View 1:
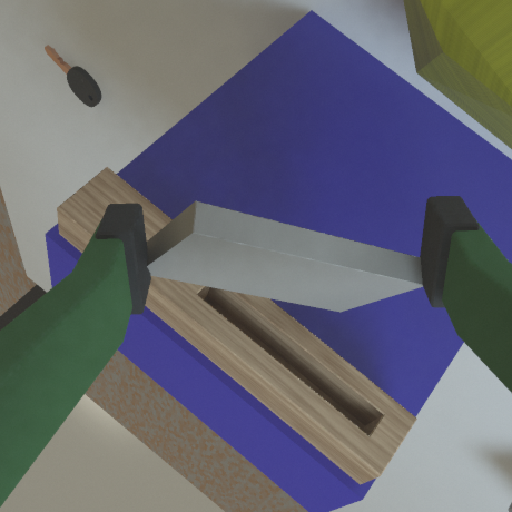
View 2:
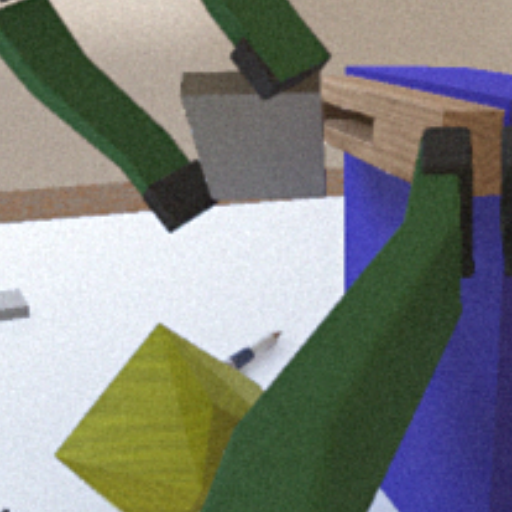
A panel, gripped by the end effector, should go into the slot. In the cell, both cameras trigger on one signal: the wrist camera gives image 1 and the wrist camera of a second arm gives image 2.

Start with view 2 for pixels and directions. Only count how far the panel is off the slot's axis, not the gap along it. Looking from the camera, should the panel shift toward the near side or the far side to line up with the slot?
Far side
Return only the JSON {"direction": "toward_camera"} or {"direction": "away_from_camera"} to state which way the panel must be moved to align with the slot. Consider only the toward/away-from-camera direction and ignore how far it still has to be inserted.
{"direction": "away_from_camera"}
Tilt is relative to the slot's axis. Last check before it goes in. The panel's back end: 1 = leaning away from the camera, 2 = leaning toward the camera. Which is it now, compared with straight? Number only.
1
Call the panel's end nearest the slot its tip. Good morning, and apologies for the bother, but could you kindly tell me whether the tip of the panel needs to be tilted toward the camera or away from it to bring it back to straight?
Away
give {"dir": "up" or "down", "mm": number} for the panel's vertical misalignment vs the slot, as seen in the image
{"dir": "down", "mm": 5.8}
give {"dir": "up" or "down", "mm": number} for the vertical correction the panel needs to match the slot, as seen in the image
{"dir": "up", "mm": 5.8}
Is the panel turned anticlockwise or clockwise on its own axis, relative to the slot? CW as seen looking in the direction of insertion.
Anticlockwise
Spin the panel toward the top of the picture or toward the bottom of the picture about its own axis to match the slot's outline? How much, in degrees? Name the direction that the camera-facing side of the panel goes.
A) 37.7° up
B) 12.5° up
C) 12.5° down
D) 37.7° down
D
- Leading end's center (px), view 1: x=247, y=281
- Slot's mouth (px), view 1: x=289, y=353
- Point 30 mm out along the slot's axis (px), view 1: x=323, y=312
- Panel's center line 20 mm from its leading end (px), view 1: x=284, y=263
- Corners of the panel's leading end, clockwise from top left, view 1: x=140, y=246, x=340, y=288, x=340, y=312, x=137, y=273
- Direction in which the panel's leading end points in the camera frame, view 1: [-0.47, 0.22, 0.86]
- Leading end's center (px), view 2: x=323, y=139
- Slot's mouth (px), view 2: x=339, y=119
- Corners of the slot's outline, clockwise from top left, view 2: x=311, y=97, x=373, y=117, x=373, y=145, x=311, y=120
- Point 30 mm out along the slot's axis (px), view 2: x=242, y=122
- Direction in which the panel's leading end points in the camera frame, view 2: [0.99, -0.02, 0.11]
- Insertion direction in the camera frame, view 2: [0.91, -0.07, 0.41]
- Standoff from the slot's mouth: 11.3 mm
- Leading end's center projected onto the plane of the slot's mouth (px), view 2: x=361, y=138
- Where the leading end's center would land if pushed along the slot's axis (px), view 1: x=238, y=298
